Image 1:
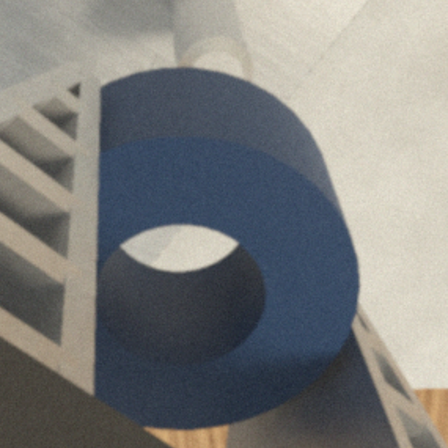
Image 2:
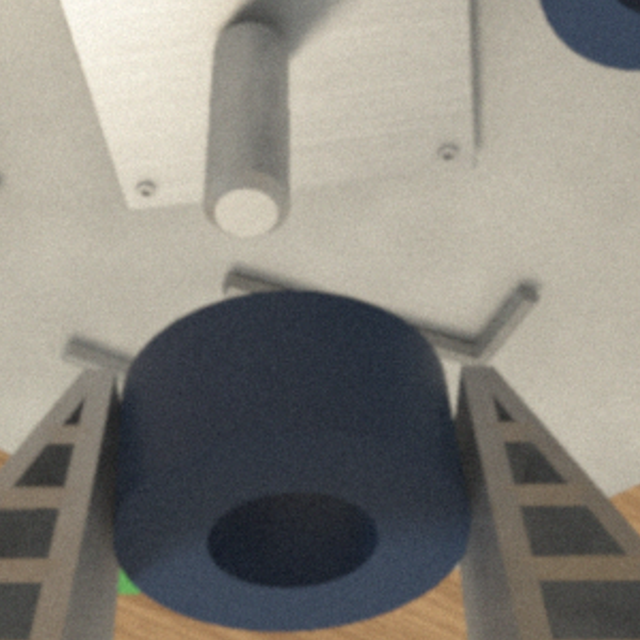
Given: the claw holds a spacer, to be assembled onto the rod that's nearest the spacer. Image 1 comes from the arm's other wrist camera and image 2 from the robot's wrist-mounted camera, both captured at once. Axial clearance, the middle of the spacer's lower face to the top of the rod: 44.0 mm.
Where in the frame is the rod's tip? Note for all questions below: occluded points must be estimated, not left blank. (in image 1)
(216, 77)

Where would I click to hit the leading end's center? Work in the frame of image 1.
(178, 210)

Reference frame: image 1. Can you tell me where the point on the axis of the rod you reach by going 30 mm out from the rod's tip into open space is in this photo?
(232, 156)

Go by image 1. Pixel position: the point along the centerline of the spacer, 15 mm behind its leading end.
(179, 271)

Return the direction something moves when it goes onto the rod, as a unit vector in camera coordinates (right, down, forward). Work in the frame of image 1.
[-0.01, -0.54, 0.84]

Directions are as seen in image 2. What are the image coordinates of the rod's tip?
(246, 213)

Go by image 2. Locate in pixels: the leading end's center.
(284, 404)

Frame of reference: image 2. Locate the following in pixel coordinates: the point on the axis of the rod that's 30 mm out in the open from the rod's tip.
(242, 356)

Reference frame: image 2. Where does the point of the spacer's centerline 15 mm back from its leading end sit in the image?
(290, 501)

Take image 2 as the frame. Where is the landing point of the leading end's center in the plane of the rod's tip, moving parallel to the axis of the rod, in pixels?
(283, 180)

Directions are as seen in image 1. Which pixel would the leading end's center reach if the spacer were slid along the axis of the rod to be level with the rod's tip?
(167, 82)

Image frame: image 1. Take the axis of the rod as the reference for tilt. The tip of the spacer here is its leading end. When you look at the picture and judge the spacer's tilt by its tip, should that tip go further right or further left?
The tip should go further left.

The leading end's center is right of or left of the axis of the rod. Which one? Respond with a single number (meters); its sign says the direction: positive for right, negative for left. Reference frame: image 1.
-0.0086

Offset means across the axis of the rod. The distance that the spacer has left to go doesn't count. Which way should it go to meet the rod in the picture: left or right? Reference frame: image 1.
Right

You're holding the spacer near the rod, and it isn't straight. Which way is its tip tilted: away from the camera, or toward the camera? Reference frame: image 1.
away

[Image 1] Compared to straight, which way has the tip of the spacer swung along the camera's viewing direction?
Away from the camera

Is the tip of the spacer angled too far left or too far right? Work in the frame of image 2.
Too far left

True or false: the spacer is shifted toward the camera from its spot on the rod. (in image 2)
True

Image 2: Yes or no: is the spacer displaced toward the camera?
Yes
